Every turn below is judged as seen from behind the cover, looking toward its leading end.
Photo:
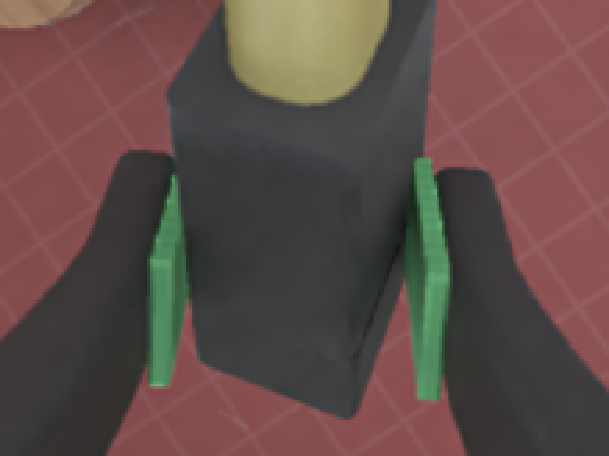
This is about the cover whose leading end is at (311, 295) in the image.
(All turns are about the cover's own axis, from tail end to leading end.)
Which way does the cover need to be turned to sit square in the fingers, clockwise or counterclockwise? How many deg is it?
Counterclockwise, 19.4°

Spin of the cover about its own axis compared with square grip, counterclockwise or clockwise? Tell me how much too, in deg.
Clockwise, 19.4°
